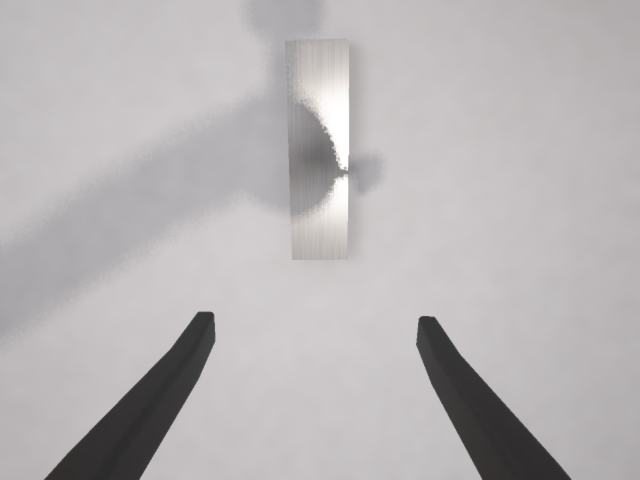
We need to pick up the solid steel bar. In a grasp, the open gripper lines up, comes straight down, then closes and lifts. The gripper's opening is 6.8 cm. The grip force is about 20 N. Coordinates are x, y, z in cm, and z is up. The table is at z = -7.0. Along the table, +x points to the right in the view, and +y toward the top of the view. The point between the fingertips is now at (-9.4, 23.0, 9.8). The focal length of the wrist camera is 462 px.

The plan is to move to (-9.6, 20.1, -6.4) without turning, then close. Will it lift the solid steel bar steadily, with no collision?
No.

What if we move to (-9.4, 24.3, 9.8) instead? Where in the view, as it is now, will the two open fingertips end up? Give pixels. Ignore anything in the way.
(212, 290) and (419, 294)
